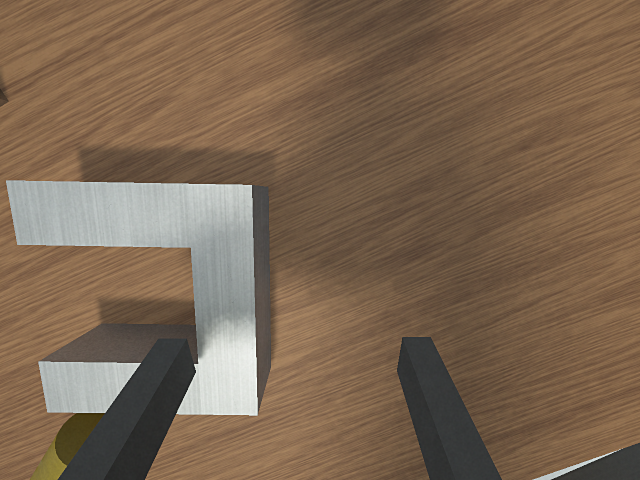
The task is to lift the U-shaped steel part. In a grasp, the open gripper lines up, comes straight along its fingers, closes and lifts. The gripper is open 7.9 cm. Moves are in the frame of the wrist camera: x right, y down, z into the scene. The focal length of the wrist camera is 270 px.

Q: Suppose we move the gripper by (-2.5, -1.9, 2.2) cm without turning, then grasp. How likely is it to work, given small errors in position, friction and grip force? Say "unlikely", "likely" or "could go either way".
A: could go either way

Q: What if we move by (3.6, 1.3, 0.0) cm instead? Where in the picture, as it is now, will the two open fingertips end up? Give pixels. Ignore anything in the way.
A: (286, 387) and (491, 386)

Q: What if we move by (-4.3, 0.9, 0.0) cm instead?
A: (80, 377) and (286, 376)

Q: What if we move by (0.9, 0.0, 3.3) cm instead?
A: (241, 326) and (398, 325)
